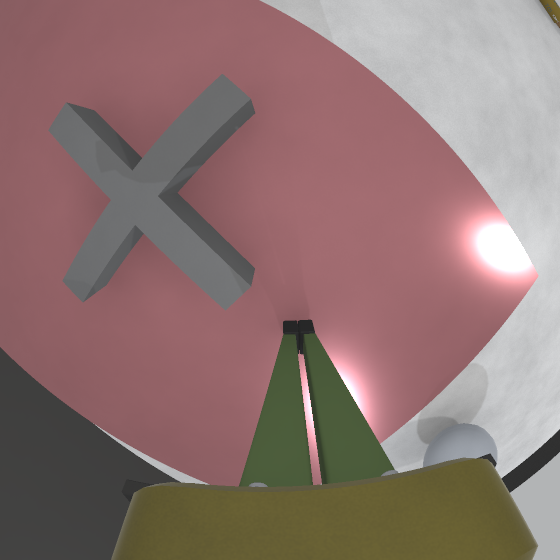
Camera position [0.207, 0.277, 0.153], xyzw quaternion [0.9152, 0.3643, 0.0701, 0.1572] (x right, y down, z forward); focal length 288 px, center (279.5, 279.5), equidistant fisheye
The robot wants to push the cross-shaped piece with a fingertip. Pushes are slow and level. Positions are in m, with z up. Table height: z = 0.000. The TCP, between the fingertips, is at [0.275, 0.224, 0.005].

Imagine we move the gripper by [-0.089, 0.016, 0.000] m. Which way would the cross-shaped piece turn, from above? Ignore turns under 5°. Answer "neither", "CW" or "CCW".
CCW

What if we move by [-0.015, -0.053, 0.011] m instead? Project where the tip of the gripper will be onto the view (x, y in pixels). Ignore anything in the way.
[220, 378]
